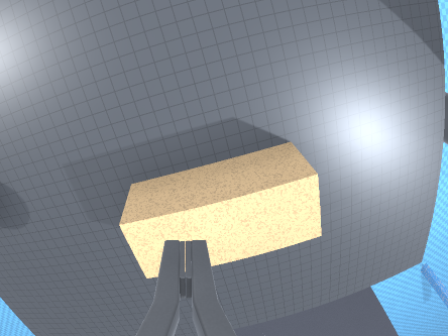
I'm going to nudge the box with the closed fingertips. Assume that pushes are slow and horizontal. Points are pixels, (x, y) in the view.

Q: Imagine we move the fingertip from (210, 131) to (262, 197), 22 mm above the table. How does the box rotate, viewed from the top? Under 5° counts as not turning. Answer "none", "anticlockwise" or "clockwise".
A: clockwise
